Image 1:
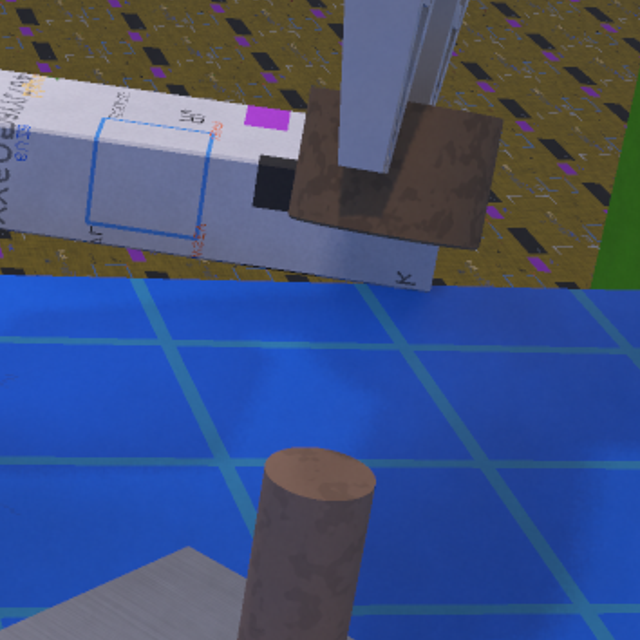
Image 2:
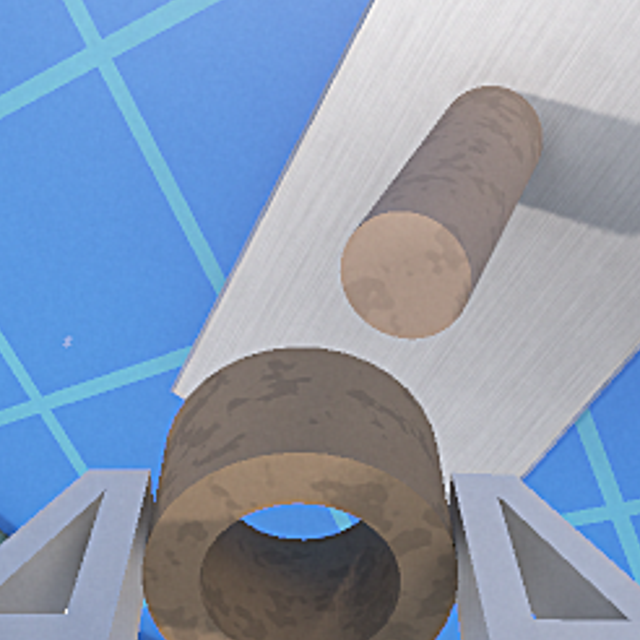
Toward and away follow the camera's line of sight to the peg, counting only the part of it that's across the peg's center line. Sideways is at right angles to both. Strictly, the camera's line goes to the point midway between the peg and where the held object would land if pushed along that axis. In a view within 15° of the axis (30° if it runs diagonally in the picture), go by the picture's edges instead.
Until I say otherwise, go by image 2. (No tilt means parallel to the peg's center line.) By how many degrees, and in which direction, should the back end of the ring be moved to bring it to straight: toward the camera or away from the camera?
10°, away from the camera
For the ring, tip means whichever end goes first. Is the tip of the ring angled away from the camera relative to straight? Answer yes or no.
yes
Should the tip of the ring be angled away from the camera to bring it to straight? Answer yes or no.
no
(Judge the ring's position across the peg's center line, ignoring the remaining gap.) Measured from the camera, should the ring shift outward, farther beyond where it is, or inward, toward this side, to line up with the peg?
Inward
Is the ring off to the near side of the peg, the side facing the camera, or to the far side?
far
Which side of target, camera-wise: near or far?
Far.
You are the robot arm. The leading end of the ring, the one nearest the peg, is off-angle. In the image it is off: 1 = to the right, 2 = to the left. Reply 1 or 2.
2
